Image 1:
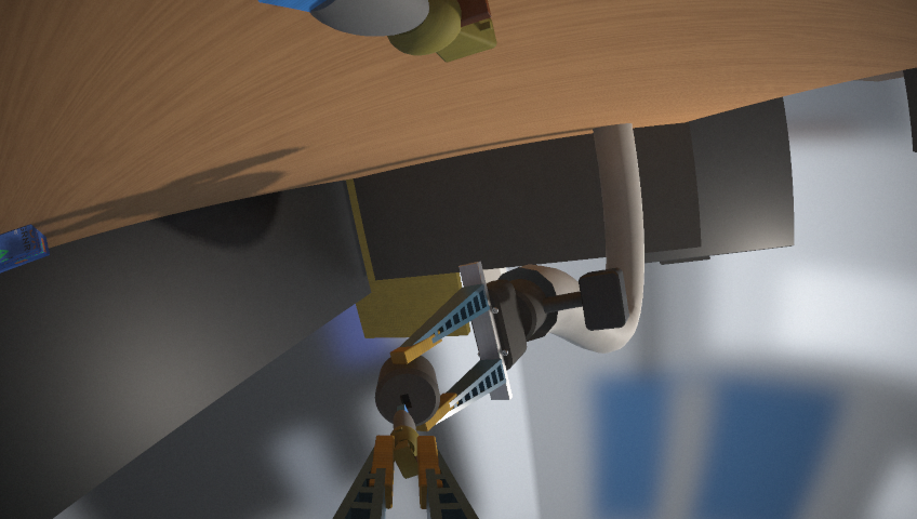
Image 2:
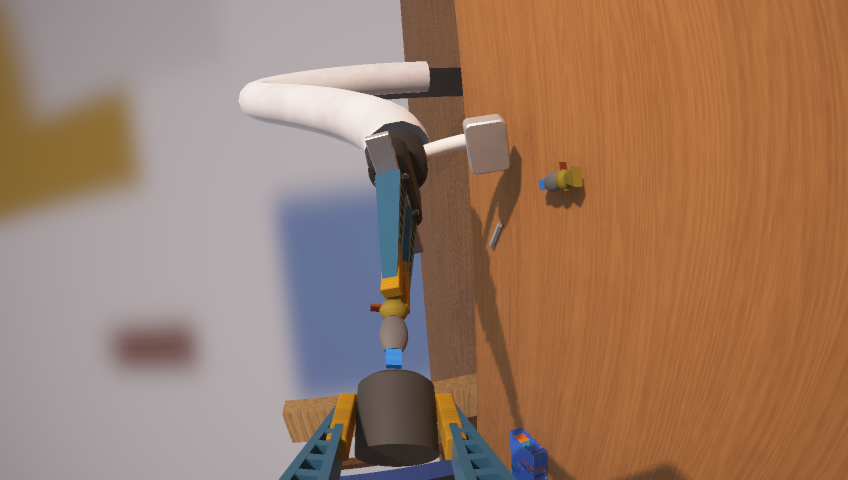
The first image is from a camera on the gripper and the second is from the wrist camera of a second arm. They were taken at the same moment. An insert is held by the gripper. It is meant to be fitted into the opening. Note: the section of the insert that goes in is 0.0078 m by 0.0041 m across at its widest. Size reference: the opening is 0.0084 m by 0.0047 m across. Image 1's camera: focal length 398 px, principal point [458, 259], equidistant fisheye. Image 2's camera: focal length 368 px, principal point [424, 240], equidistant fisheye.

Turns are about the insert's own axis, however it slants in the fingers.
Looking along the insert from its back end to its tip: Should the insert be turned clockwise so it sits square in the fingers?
yes
